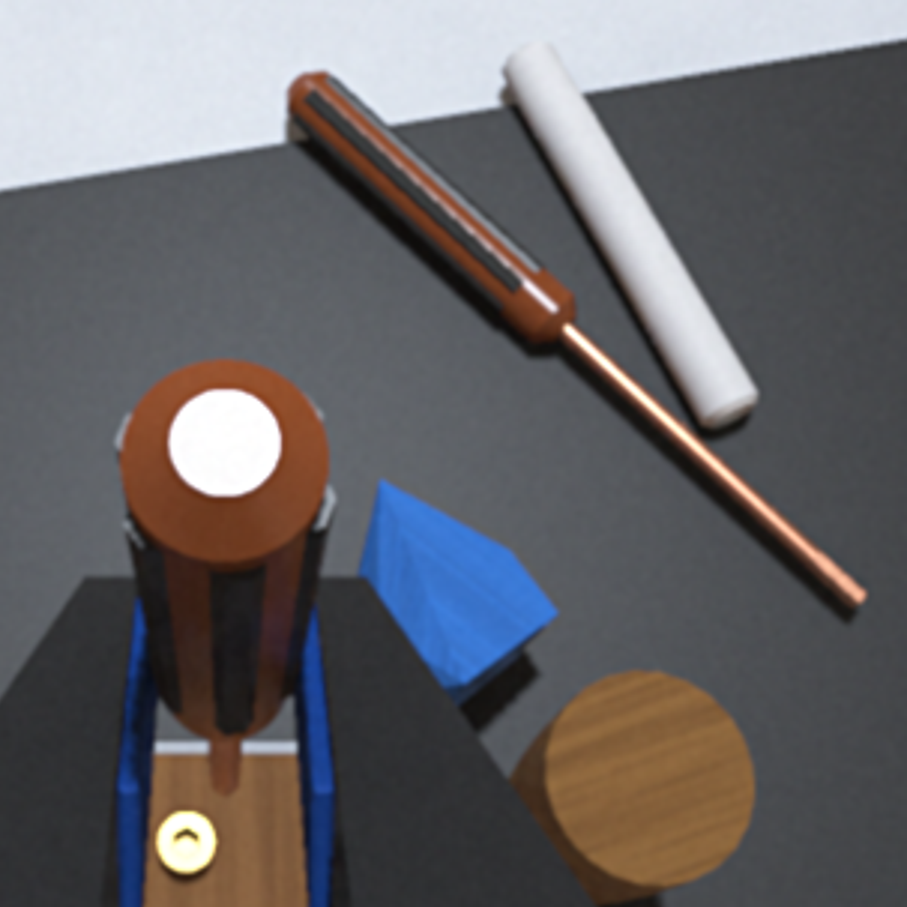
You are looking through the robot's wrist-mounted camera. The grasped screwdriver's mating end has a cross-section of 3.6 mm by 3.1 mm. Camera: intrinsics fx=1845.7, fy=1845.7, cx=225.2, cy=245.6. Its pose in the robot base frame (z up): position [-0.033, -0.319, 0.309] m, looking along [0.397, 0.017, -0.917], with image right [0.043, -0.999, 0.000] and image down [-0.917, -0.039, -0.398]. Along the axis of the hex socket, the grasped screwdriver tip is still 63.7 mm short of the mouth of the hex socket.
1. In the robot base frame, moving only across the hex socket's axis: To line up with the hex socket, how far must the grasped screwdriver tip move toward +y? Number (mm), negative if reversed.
5.8
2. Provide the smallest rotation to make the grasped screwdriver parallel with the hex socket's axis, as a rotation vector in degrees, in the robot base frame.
[0, 0, 0]
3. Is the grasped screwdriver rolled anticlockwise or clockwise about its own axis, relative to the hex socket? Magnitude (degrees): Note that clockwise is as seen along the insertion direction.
Hard to tell from this view: somewhere between 10° clockwise and 19° anticlockwise. I'd look again from closer, or from another side.
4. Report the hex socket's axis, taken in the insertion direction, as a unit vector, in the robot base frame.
[0.00, 0.00, -1.00]
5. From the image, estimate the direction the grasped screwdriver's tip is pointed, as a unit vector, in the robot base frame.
[0.00, 0.00, -1.00]
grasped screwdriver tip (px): (225, 782)
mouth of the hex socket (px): (186, 841)
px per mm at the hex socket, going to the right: 6.7
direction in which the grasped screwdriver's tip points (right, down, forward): [0.00, 0.40, 0.92]
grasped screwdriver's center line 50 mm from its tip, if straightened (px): (225, 711)
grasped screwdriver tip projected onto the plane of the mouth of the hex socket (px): (225, 838)
